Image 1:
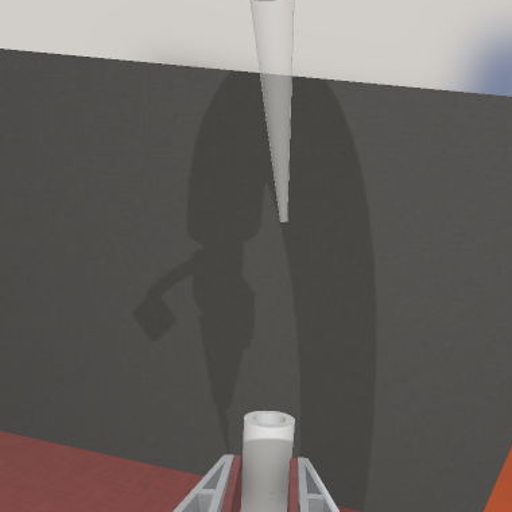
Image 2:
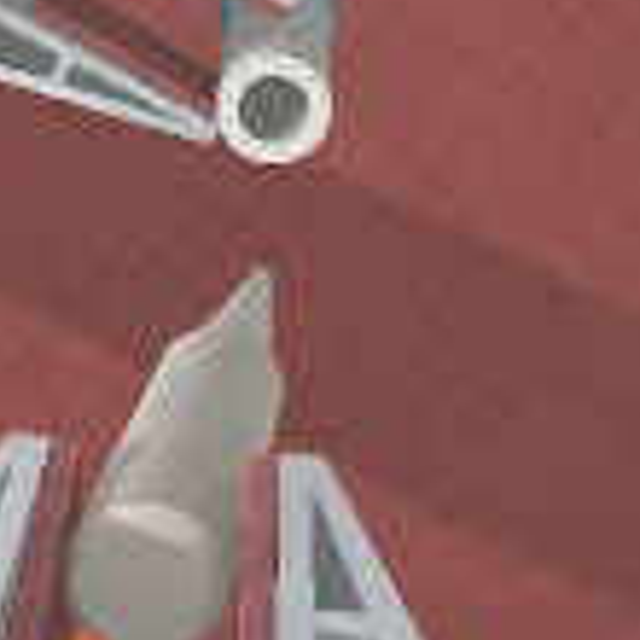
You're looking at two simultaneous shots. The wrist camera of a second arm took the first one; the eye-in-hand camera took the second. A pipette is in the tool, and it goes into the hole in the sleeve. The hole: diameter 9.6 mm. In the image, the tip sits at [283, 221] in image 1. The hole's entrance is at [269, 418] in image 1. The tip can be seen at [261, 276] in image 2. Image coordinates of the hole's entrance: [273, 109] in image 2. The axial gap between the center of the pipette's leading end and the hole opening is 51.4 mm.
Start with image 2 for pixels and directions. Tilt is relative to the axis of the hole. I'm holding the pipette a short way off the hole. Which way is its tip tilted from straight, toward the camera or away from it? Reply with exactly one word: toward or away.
away

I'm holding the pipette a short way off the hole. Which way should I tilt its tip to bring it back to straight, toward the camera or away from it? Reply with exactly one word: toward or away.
toward

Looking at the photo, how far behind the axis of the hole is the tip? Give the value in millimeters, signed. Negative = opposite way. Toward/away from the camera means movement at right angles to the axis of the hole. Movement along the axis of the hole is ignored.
0.3

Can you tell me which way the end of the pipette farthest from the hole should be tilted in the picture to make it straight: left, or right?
Right

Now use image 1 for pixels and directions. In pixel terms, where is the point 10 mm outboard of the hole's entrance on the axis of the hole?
[271, 386]

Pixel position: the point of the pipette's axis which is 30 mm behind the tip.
[275, 54]

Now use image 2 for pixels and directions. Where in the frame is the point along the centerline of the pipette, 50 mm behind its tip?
[204, 425]

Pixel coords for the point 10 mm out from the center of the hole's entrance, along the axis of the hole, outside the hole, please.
[272, 136]

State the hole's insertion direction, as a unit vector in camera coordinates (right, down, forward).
[0.06, -0.52, 0.85]

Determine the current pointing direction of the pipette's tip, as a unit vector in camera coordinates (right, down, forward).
[0.14, -0.35, 0.93]

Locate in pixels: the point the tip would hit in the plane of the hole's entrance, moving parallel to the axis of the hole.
[269, 111]

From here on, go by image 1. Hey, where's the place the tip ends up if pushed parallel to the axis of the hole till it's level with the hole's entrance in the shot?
[271, 419]
